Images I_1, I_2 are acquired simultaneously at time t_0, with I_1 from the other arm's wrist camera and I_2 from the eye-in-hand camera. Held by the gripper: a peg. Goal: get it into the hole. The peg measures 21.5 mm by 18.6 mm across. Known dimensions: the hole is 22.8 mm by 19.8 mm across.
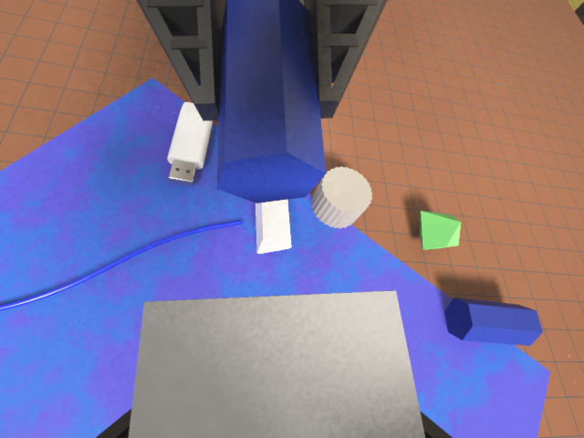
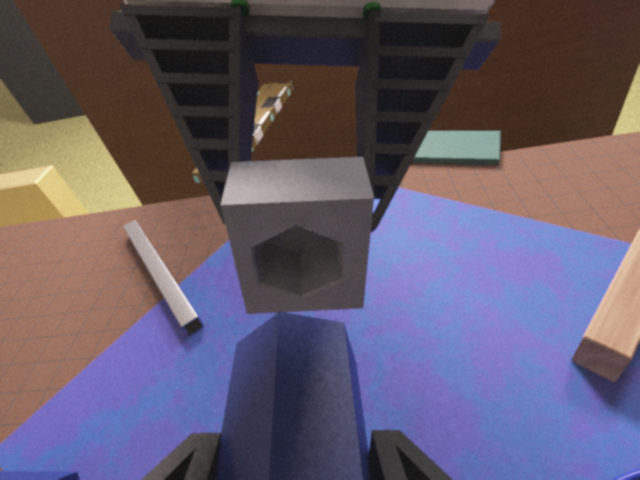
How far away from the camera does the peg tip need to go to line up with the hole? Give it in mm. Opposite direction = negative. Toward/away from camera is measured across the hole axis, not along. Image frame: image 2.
3.7
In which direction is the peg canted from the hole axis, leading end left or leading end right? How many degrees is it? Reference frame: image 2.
1° right
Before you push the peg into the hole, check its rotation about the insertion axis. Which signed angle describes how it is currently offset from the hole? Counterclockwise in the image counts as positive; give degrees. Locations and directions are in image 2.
+13°
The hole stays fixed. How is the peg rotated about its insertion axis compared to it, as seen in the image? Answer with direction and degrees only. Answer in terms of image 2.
counterclockwise 13 degrees
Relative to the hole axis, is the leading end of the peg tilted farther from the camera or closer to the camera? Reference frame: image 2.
farther
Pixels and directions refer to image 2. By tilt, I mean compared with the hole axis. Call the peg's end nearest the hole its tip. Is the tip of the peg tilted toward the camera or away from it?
away
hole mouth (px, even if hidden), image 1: (273, 320)
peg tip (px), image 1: (269, 181)
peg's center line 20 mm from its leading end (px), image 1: (267, 96)
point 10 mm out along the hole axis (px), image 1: (271, 263)
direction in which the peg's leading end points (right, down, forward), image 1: [0.05, 0.94, -0.34]
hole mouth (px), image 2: (299, 265)
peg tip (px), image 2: (298, 352)
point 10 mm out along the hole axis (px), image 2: (299, 299)
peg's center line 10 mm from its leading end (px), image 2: (297, 406)
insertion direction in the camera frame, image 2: [-0.04, -0.66, 0.75]
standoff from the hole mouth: 25.1 mm
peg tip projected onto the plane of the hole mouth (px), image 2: (297, 253)
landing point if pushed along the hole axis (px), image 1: (276, 316)
